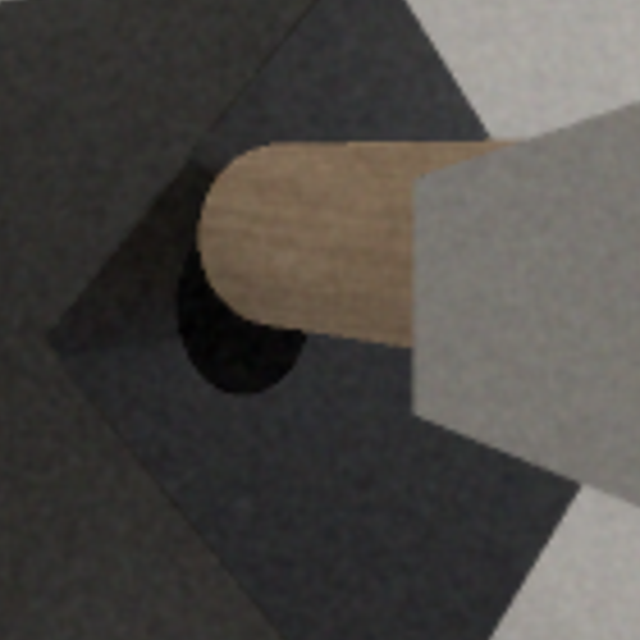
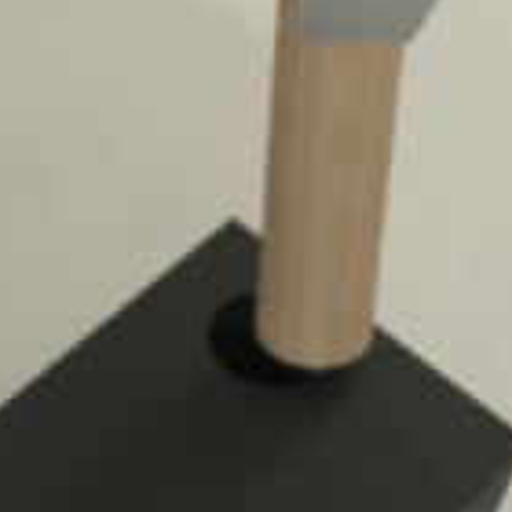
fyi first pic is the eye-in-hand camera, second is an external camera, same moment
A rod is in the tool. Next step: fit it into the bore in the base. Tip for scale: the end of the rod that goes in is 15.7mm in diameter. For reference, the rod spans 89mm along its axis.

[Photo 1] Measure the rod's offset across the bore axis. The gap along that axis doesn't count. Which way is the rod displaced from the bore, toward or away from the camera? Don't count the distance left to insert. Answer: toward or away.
away

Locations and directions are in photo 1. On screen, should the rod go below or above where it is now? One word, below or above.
below

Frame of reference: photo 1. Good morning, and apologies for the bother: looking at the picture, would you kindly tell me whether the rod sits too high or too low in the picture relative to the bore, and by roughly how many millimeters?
Too high, by 6.1 mm

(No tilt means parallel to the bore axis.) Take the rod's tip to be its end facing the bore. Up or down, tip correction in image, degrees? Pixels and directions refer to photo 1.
Down 3°

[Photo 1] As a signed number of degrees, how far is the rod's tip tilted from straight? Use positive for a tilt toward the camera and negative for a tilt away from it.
-15°

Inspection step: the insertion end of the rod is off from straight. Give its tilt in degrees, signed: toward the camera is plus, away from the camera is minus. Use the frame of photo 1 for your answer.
-15°
